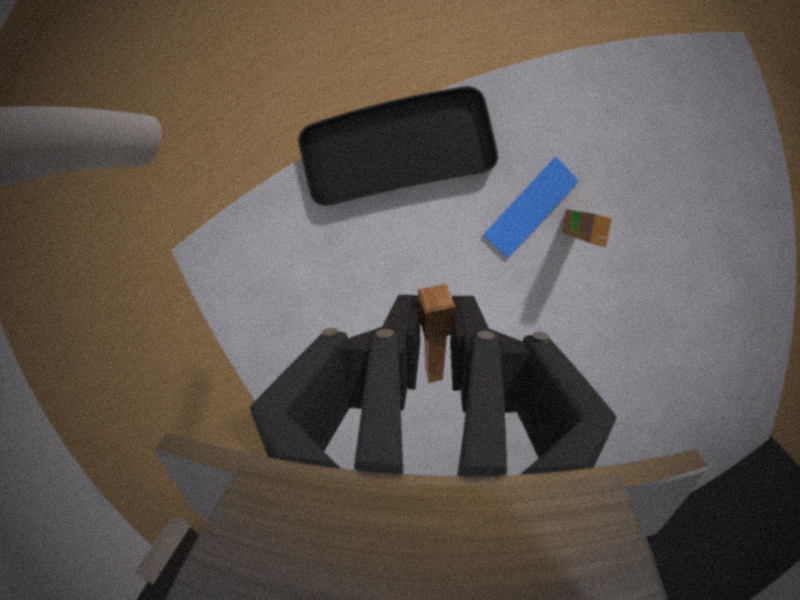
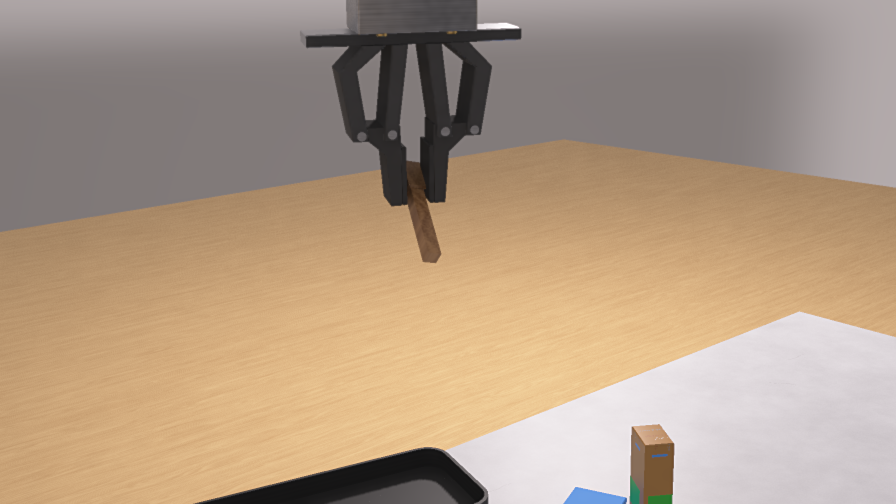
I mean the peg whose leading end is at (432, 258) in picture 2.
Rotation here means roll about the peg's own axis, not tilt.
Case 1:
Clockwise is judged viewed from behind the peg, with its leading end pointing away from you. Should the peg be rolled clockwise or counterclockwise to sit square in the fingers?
clockwise
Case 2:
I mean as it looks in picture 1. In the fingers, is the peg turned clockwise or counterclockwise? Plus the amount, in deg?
counterclockwise, 16°
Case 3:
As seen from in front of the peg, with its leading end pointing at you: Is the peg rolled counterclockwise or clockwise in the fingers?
clockwise
